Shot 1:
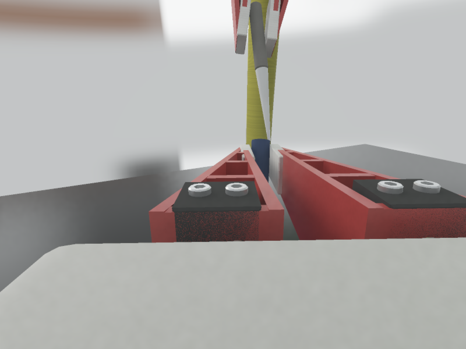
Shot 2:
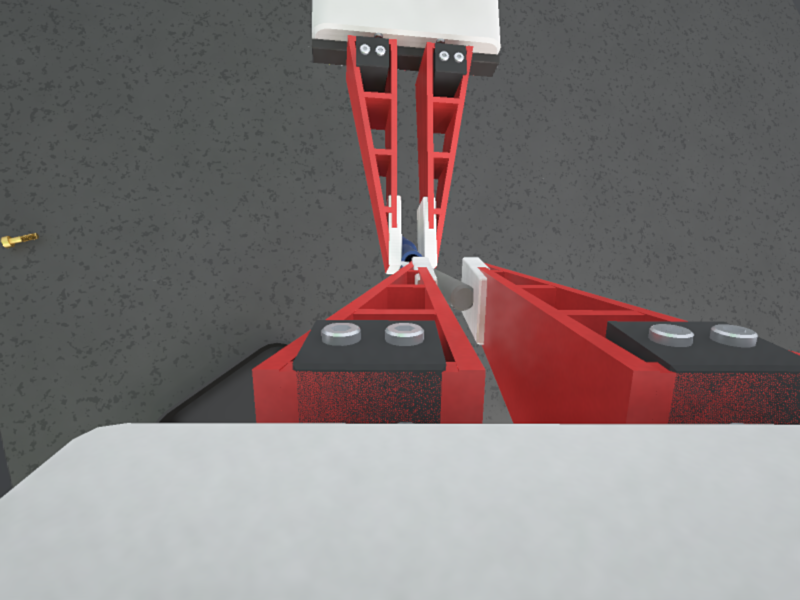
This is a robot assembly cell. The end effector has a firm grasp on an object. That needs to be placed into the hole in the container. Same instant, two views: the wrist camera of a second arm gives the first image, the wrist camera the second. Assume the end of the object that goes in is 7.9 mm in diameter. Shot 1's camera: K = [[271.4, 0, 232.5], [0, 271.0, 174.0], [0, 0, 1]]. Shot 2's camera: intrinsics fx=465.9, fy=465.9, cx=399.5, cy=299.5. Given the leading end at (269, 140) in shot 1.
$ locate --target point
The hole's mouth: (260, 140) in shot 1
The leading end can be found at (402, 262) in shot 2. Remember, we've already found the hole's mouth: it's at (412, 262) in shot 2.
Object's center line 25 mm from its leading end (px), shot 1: (265, 101)
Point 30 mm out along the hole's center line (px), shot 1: (262, 93)
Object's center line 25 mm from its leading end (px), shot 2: (414, 269)
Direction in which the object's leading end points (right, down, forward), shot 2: [-0.21, -0.20, 0.96]
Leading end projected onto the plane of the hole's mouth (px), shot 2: (402, 262)
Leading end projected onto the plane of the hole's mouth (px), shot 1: (269, 141)

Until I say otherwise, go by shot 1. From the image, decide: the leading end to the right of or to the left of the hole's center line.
Right

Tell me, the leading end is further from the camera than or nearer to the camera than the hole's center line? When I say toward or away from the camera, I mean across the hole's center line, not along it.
Further

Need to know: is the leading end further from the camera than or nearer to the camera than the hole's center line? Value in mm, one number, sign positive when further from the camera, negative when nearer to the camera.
0.9

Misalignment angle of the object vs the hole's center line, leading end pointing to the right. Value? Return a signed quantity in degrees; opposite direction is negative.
8

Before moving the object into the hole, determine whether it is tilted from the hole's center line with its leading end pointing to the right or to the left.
Right

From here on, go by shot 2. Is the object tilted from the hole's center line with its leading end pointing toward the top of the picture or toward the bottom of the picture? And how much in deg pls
1 deg up

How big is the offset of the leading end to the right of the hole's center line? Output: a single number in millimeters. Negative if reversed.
-5.3
